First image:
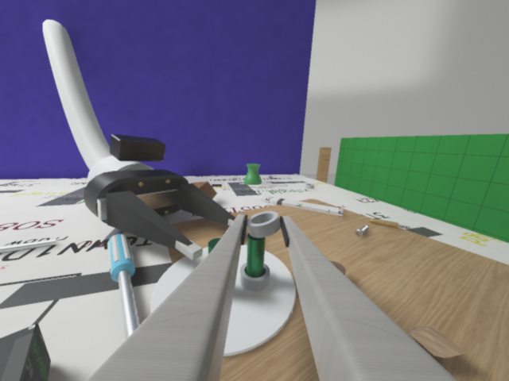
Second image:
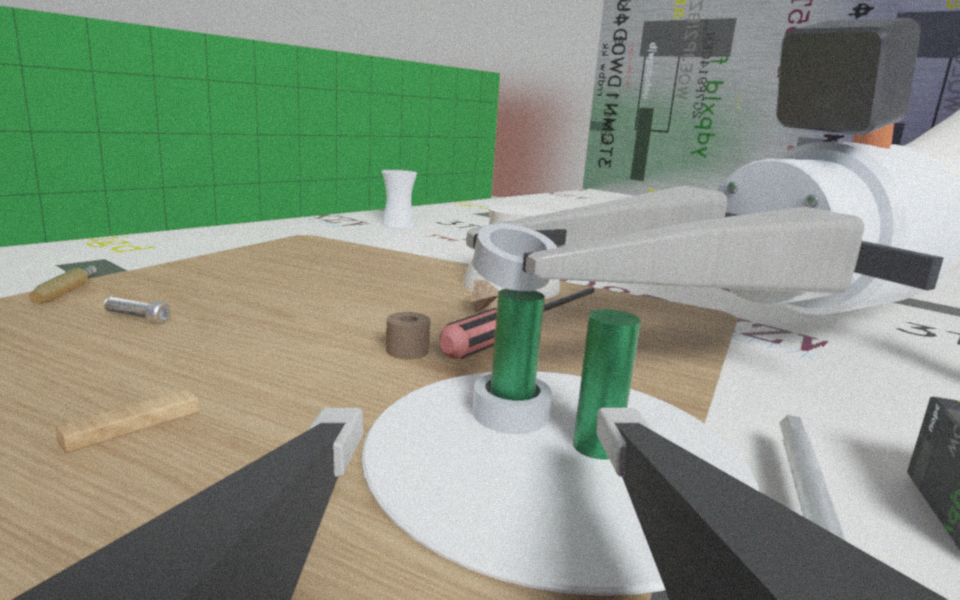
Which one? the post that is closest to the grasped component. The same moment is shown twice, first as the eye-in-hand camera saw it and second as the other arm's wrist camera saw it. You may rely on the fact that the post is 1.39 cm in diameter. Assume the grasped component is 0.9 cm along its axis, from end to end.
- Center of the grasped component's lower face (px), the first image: (265, 229)
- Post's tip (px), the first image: (256, 235)
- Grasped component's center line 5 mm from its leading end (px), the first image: (263, 223)
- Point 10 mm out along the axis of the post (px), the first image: (256, 223)
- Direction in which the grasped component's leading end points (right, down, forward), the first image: [0.26, 0.94, 0.23]
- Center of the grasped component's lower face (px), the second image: (510, 269)
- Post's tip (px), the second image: (521, 294)
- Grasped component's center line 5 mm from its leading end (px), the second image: (514, 255)
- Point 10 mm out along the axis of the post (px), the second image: (524, 261)
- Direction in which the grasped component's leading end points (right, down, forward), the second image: [-0.21, 0.83, 0.52]
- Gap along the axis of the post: 6 mm
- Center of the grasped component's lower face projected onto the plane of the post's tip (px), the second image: (509, 288)
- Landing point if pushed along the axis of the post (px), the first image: (265, 236)
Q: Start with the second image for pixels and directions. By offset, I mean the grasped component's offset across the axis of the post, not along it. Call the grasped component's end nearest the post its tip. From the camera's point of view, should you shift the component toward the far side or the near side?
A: The near side
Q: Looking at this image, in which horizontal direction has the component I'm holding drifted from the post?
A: To the left.
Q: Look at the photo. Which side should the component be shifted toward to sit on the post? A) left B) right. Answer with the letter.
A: B
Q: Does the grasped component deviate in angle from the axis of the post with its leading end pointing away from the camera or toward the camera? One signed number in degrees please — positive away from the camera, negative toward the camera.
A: +14
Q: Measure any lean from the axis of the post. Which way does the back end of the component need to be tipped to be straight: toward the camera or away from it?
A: The back end needs to be tipped away from the camera.
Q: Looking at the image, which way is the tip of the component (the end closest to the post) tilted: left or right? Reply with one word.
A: left
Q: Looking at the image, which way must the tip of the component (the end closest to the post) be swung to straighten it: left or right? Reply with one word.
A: right
